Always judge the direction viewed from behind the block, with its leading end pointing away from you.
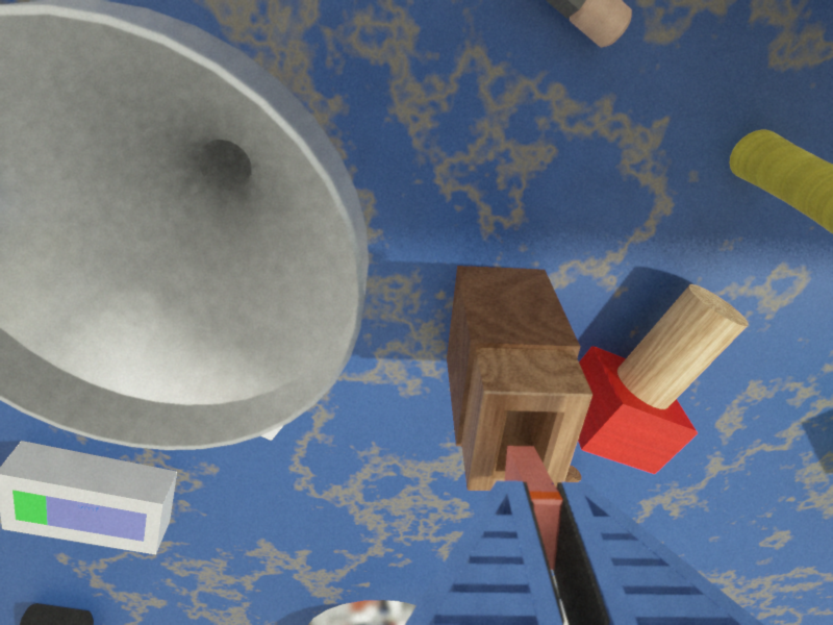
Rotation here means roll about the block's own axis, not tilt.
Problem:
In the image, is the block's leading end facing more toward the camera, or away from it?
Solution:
Away
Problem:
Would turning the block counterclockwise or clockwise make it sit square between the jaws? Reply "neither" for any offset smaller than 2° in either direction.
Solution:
neither
